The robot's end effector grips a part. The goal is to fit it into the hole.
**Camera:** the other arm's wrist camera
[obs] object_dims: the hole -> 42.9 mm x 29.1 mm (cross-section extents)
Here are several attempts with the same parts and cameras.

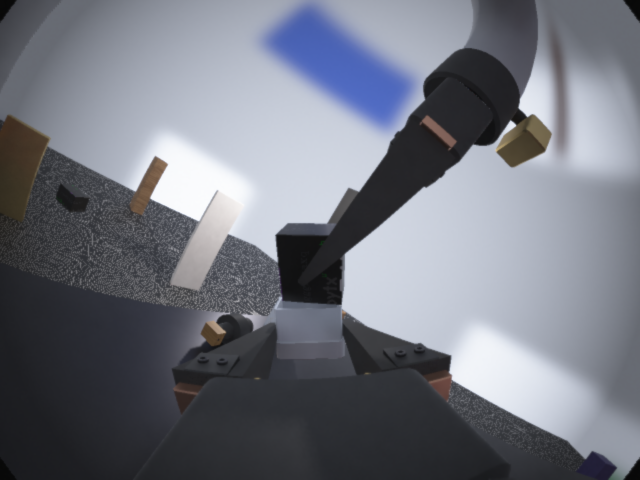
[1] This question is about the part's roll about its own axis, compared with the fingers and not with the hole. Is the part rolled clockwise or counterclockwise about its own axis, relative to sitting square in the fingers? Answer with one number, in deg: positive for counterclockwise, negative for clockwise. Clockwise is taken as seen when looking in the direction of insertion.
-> 0

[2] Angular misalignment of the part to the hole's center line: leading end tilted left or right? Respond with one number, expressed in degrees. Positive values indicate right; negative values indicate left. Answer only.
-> 0

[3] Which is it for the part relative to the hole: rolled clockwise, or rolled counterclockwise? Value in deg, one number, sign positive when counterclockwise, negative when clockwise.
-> -10
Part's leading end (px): (314, 293)

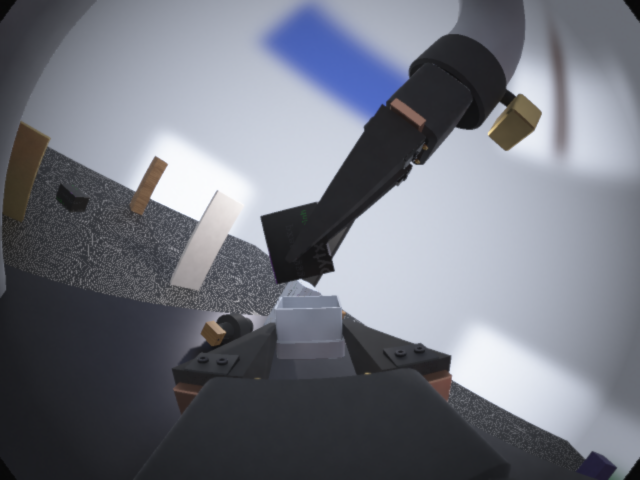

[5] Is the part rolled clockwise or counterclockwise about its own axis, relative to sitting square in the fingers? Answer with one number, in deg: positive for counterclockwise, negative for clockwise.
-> 13

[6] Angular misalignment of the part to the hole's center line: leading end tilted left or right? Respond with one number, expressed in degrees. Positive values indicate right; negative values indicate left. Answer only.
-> 11

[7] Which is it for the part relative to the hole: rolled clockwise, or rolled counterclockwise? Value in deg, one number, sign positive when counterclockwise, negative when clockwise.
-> -2
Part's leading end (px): (307, 274)

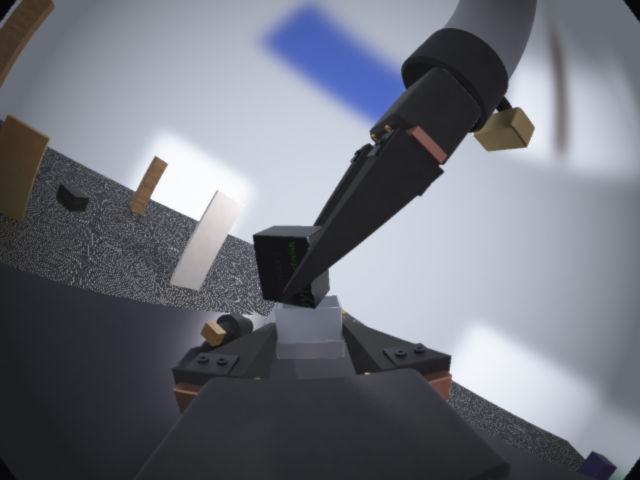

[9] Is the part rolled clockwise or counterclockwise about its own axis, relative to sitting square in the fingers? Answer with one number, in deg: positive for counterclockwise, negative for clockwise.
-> -24

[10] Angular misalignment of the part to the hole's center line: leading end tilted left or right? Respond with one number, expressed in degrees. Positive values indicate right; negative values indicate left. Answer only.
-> 3

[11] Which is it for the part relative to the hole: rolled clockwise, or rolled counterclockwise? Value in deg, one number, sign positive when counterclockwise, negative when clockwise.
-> -24
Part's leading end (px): (296, 295)

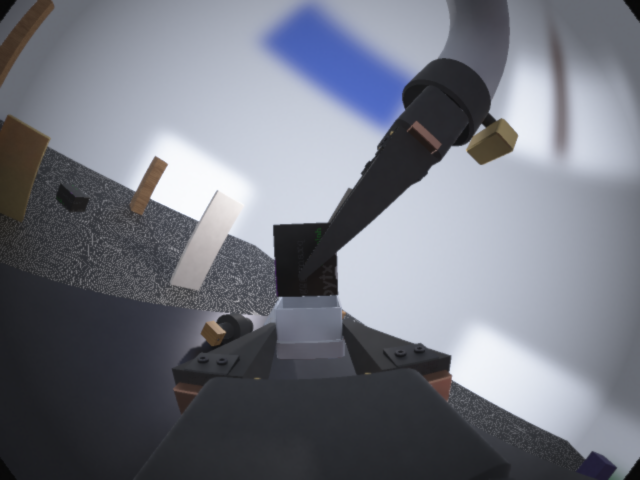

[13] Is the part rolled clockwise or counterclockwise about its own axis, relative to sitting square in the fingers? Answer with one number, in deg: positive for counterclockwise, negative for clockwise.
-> 0

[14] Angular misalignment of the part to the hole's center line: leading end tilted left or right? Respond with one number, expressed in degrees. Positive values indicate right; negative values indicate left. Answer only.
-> 0

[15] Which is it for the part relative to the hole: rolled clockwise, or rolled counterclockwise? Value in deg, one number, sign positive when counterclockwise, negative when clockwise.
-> 0
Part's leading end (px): (308, 291)

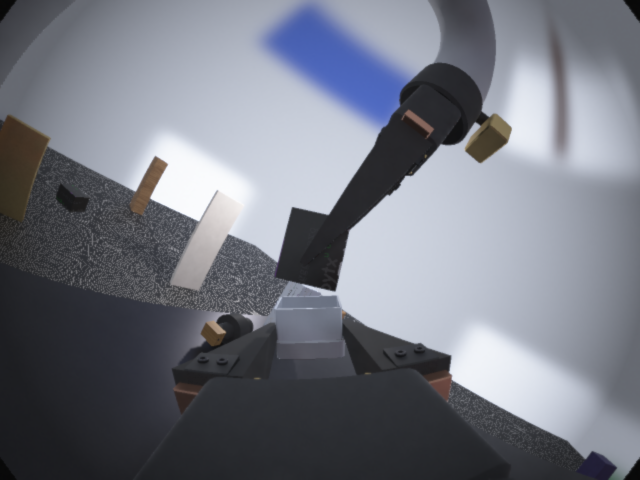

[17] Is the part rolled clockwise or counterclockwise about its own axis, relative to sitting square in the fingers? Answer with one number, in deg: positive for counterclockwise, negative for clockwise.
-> 1

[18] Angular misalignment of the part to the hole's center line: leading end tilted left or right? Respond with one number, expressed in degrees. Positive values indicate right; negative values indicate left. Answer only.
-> -16

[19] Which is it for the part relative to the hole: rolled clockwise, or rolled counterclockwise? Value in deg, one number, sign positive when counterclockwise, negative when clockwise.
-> -2
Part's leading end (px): (306, 283)

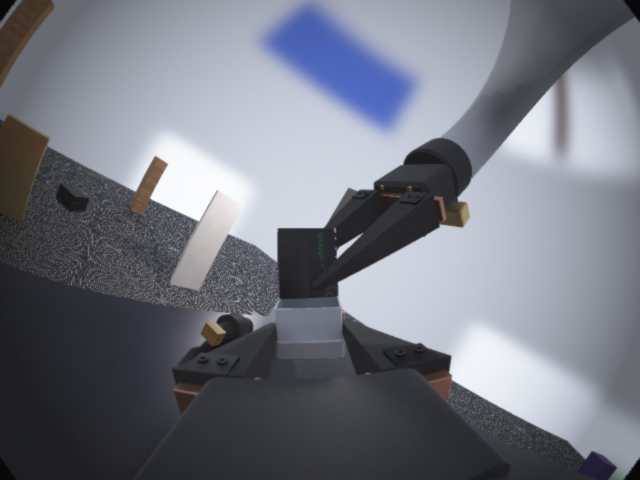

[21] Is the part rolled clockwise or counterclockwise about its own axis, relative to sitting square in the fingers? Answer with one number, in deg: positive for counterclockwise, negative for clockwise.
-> -21

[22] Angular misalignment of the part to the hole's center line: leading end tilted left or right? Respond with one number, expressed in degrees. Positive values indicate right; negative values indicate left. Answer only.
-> -1

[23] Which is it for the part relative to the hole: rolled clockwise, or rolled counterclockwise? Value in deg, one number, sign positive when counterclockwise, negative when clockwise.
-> 11
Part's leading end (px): (306, 296)

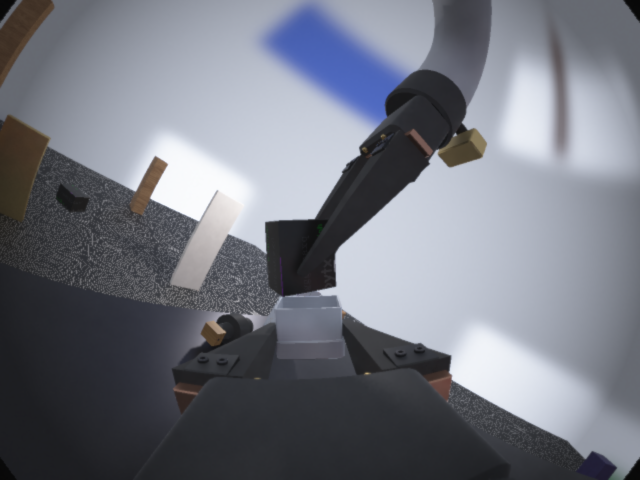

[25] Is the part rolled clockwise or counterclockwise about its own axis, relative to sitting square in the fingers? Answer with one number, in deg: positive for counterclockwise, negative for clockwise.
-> 16

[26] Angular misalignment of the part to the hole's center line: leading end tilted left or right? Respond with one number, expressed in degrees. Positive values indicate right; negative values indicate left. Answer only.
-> 0

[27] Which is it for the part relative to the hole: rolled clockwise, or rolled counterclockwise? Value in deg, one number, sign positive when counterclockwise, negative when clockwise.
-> 30
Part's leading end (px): (301, 287)

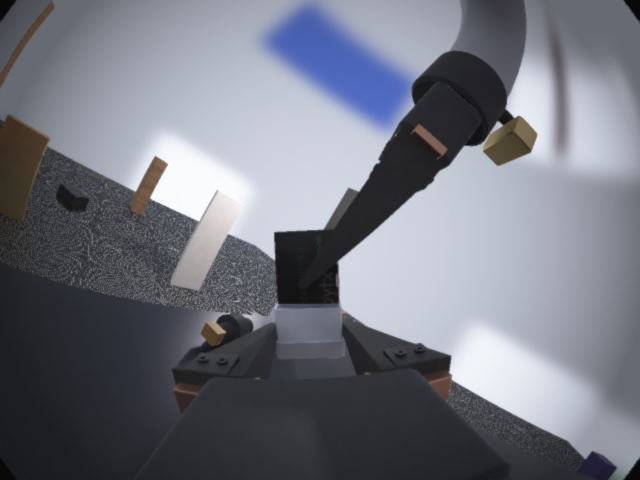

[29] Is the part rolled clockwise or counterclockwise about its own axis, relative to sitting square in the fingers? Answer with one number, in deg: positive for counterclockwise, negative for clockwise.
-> 0

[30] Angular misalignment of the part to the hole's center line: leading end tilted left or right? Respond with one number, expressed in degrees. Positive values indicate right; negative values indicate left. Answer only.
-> 0

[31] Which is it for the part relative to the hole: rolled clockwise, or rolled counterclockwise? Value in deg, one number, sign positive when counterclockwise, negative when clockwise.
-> -6
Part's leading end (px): (310, 299)
